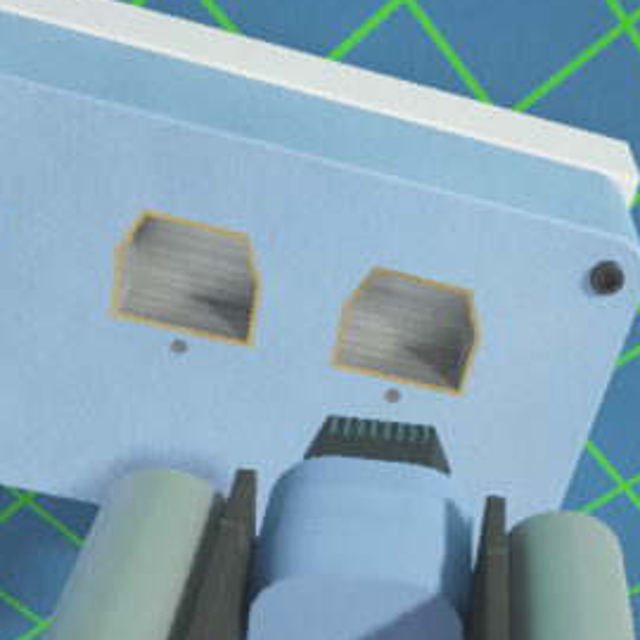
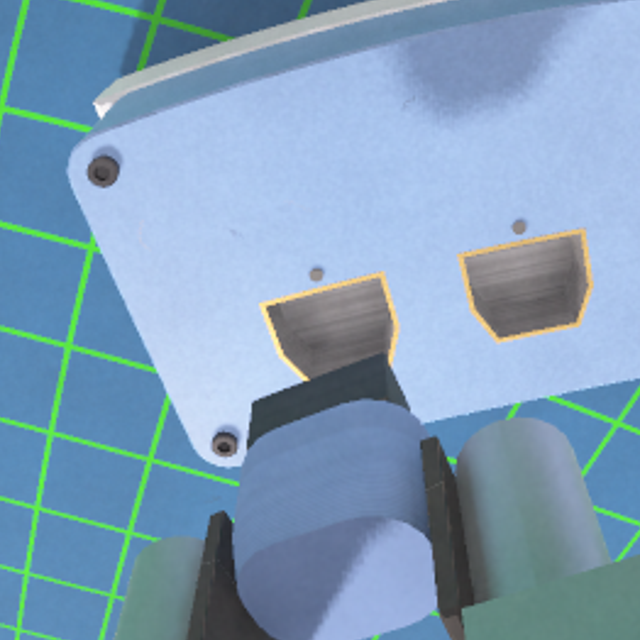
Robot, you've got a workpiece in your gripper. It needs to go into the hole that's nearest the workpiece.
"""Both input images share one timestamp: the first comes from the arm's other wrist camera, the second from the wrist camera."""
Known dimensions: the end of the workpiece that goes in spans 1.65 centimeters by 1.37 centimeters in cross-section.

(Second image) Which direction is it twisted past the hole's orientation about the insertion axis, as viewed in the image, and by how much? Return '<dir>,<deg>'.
counterclockwise,8
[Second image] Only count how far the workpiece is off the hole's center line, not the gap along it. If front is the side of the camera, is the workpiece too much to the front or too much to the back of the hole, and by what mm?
Too much to the front, 3.8 mm.
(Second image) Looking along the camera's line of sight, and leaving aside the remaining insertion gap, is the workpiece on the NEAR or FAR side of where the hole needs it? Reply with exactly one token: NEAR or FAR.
NEAR
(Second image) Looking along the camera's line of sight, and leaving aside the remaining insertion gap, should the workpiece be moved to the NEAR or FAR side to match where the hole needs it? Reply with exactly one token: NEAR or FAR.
FAR
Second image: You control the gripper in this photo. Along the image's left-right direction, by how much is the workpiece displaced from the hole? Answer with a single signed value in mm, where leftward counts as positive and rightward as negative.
-0.6 mm
